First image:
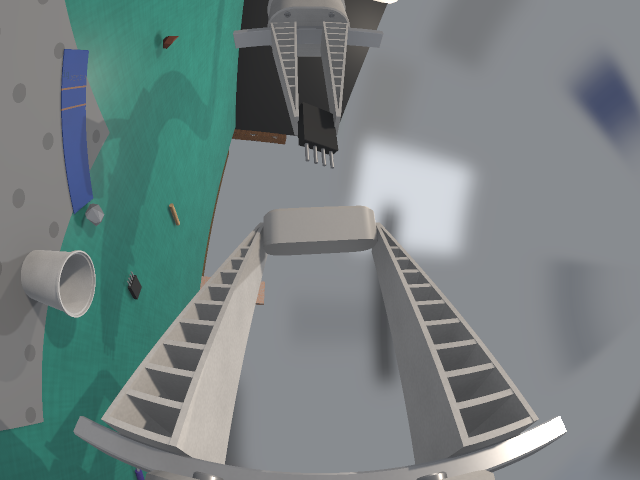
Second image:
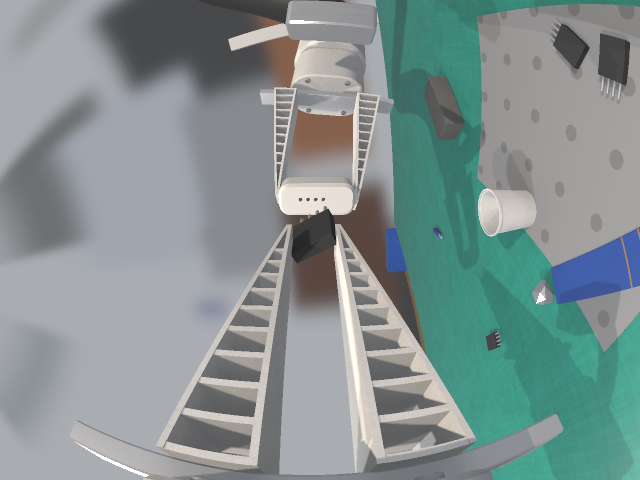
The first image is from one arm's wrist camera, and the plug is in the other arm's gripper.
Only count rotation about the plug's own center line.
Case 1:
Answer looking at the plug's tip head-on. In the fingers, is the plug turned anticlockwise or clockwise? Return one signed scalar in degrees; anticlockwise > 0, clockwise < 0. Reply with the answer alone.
-29.7

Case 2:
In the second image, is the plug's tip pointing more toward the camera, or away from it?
away

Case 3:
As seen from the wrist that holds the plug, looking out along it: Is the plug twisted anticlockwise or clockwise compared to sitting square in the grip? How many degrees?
anticlockwise, 29.7°
